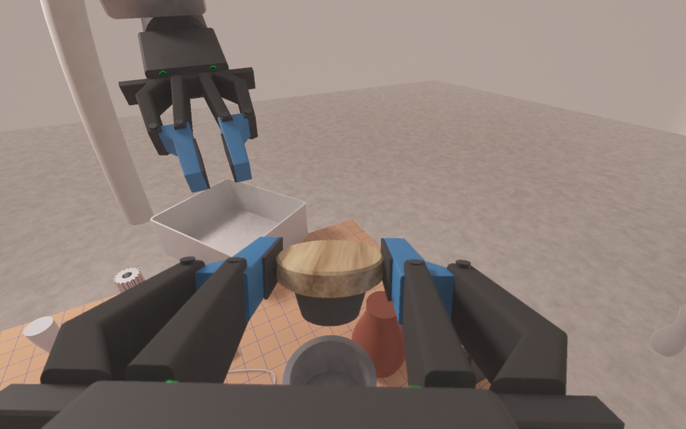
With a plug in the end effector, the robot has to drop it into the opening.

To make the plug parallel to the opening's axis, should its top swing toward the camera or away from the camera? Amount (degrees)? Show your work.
If it were straight, the plug would be seen about 39° from end-on
It's seen about 62° from end-on
Its top leans 62 - 39 = 23° away from the camera, so its leading end points toward the camera
Final answer: toward, 23°

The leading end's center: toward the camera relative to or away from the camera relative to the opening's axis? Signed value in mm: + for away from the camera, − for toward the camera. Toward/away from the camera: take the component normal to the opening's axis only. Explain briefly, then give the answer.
Leading end at (330, 310), opening at (329, 376)
Gap along the axis ≈ 17.3 mm
Pushed straight in, it lands at (331, 334)
Its miss has a component of 41.0 px away from the camera
Scale that way ≈ 2.11 px/mm
Offset = 41.0 / 2.11 = 19.4 mm
Final answer: 19.4

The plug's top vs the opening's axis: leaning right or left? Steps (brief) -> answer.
Leading end at (330, 310)
20 mm back along its center line: (330, 267)
If it were straight, that would be at (329, 277)
The difference has a component of 1.7 px right
At about 2.42 px/mm, that's 1.7 / 2.42 = 0.7 mm
Its top leans asin(0.7 / 20) = 2° that way, so its leading end points left
Final answer: right

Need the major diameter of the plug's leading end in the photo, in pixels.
58 px

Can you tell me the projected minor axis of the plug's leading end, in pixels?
29 px

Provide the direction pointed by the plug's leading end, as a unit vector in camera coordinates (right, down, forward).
[-0.01, 0.98, 0.18]

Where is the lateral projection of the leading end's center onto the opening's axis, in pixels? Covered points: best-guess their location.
(328, 351)
